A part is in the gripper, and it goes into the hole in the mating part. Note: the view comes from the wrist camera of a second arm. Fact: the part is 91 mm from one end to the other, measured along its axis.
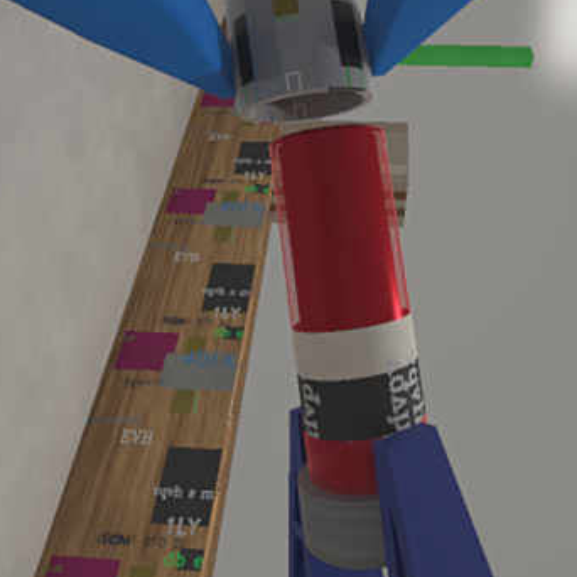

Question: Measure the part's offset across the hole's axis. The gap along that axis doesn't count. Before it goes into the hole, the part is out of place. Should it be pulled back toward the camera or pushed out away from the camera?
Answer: Pushed out

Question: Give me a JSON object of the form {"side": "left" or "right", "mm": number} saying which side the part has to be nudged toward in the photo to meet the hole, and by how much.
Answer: {"side": "left", "mm": 3.6}

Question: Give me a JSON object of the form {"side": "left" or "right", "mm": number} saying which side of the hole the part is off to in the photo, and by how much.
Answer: {"side": "right", "mm": 3.6}

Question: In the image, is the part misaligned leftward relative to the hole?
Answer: No
